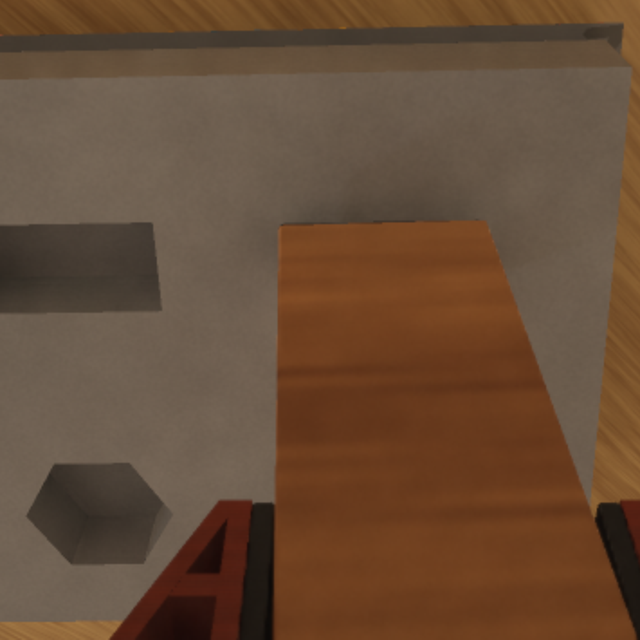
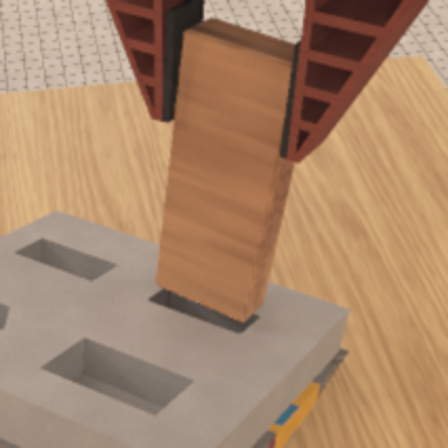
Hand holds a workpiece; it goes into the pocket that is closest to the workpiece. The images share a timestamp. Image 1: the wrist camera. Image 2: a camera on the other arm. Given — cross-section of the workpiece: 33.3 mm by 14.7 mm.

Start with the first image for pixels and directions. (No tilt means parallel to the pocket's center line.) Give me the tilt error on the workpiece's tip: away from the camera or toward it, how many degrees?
Toward the camera, 6.3°
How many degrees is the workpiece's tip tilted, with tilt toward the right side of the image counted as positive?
-3.1°
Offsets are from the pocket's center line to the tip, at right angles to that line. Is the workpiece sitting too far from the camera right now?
No
